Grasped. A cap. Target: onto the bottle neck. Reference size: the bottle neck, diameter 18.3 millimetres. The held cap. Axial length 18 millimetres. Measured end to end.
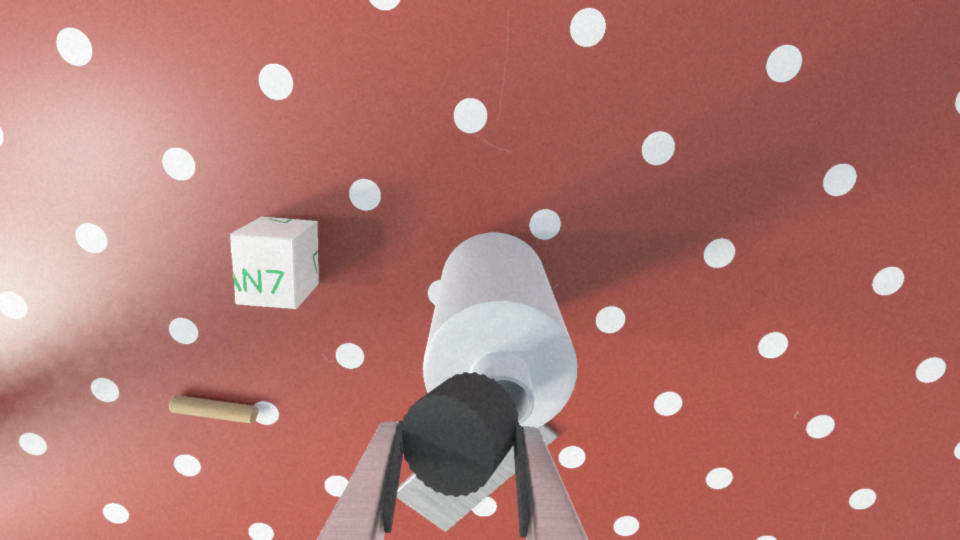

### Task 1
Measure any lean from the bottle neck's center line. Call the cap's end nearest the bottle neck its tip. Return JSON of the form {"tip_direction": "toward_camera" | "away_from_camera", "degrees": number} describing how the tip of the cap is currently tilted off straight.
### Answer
{"tip_direction": "away_from_camera", "degrees": 13}
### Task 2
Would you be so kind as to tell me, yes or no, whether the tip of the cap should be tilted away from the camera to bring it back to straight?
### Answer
No
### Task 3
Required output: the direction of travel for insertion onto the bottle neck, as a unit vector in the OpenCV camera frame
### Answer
[0.01, -0.33, 0.95]
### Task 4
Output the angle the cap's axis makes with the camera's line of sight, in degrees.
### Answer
32°
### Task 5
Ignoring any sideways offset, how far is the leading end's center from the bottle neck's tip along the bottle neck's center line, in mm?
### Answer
10.1 mm
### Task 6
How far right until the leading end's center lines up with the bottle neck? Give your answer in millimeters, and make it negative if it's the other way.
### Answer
7.6
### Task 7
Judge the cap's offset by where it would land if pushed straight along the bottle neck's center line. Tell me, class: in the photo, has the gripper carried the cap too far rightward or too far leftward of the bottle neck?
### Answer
It has carried it too far leftward.
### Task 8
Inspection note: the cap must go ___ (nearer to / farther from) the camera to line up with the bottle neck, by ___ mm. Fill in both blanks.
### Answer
Farther from, 2.8 mm
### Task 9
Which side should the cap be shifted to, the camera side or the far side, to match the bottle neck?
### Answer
The far side, 2.8 mm.
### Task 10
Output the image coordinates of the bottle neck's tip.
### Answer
(502, 403)
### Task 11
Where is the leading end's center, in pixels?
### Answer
(475, 416)
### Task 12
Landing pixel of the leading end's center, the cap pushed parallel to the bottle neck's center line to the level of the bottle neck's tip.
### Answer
(475, 395)
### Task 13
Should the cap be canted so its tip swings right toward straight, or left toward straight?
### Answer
Left
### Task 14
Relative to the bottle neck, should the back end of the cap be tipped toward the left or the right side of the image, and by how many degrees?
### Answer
Toward the right side, 22 degrees
